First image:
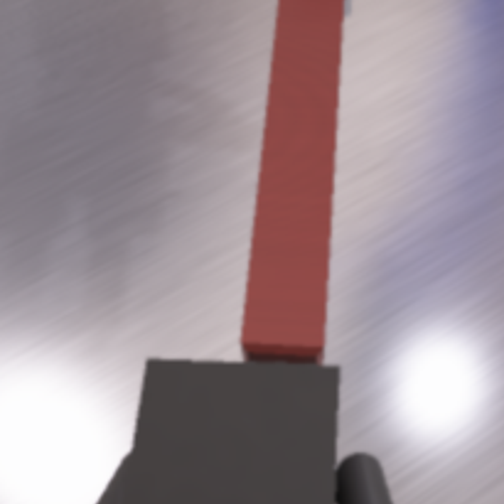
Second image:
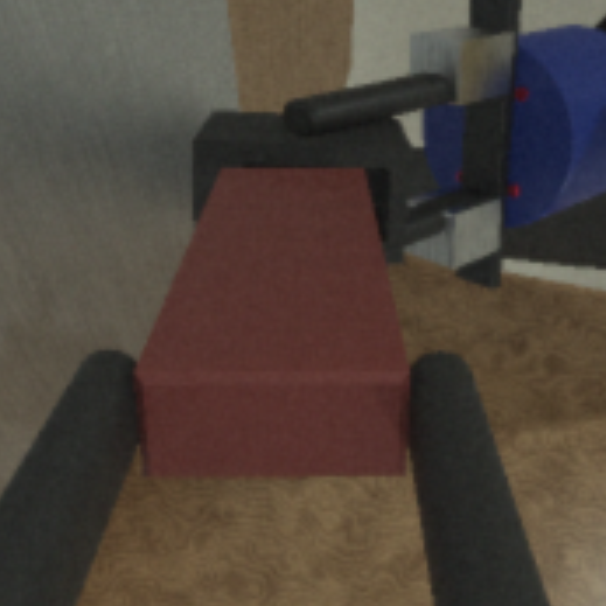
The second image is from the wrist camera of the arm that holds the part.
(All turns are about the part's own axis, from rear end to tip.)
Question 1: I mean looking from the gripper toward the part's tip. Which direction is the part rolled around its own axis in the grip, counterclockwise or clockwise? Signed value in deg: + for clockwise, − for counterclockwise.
0
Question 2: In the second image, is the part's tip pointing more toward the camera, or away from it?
Away
